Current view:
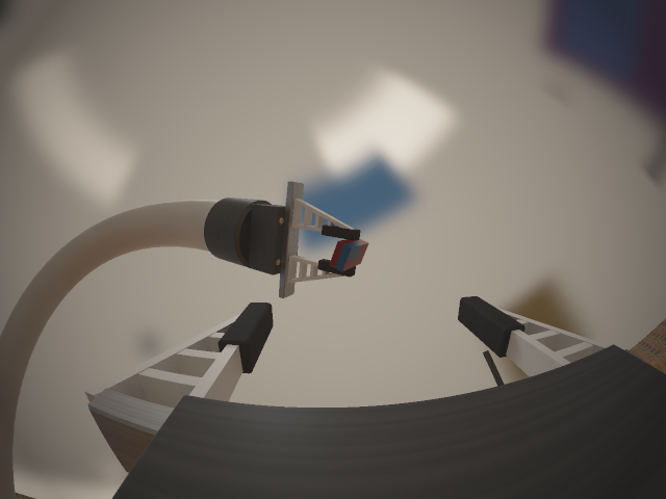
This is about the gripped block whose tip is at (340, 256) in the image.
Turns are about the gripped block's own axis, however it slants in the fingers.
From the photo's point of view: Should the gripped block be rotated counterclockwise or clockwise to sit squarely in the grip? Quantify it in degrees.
15 degrees counterclockwise
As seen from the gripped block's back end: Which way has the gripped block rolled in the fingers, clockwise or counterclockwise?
Counterclockwise
